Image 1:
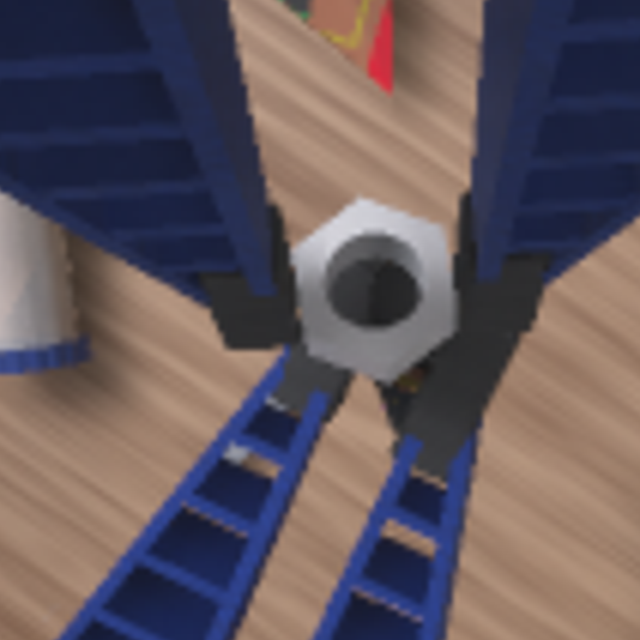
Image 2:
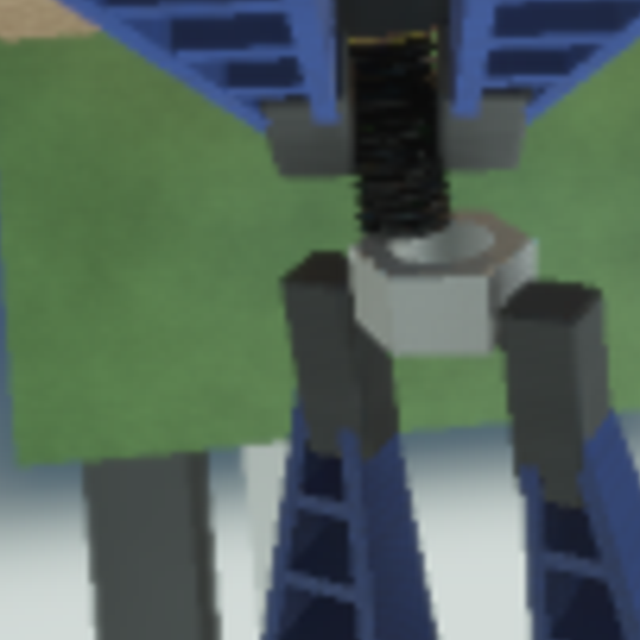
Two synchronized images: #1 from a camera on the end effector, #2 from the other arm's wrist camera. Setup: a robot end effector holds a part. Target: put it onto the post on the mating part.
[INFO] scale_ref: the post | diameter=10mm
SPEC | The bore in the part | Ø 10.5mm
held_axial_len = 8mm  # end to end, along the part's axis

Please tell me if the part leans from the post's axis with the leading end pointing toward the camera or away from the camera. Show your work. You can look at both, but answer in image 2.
Leading end at (441, 241)
10 mm back along its center line: (447, 330)
If it were straight, that would be at (449, 334)
The difference has a component of 3.5 px away from the camera
At about 3.6 px/mm, that's 3.5 / 3.6 = 1.0 mm
Its back end leans asin(1.0 / 10) = 6° that way, so its leading end points toward the camera
Answer: Toward
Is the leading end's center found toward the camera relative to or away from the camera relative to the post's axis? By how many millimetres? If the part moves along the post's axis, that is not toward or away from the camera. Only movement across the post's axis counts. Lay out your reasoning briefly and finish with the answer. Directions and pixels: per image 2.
Image 2: leading end at (441, 241), post at (405, 227)
Image 1: leading end at (374, 303), post at (413, 296)
Let g be the gap along the axis, d the offset away from image 2's camera, and s the offset to the right in image 2
s ≈ 3.4 mm
In image 2 it looks 1.8 mm out along the axis: 0.96 g - 0.29 d = 1.8
In image 1 it looks -0.2 mm out along the axis: 0.21 g + 0.81 d + 0.55 s = -0.2
Solving: g = 1.0 mm, d = -2.8 mm
Answer: Toward, 2.8 mm
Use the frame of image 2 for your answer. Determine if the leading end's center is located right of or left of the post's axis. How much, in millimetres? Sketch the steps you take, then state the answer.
Leading end at (441, 241), post at (405, 227)
Gap along the axis ≈ 1.0 mm
Pushed straight on, it lands at (440, 231)
Its miss has a component of 33.9 px right
Scale that way ≈ 10.02 px/mm
Offset = 33.9 / 10.02 = 3.4 mm
Answer: Right, 3.4 mm
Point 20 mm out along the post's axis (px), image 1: (407, 252)
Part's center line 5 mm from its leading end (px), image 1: (374, 290)
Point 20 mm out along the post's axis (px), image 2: (423, 407)
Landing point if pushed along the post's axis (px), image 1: (375, 305)
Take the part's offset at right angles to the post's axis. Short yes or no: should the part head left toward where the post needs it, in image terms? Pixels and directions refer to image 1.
No
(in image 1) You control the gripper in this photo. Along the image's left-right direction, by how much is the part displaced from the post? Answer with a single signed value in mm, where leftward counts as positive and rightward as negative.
+4.2 mm
